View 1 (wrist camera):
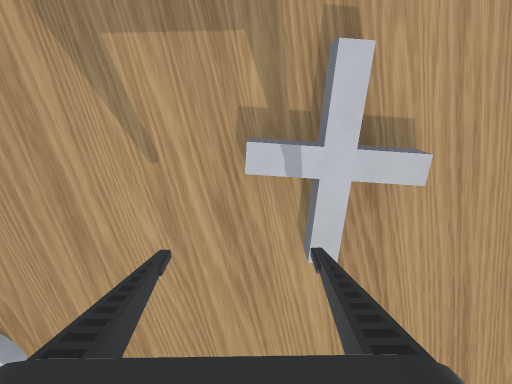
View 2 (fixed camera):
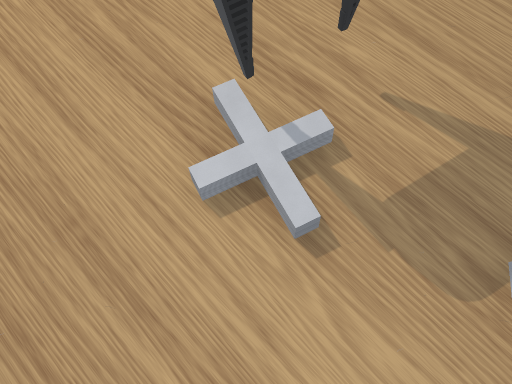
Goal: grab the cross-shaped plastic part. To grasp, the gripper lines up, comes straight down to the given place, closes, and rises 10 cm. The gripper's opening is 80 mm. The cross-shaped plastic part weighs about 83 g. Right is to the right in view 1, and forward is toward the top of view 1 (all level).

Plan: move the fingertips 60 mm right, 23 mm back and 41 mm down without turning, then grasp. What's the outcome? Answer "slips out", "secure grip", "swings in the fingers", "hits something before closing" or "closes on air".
secure grip

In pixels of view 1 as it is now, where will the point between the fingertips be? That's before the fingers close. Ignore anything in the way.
(326, 251)

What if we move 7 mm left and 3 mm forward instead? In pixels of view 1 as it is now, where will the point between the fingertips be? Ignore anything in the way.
(229, 247)
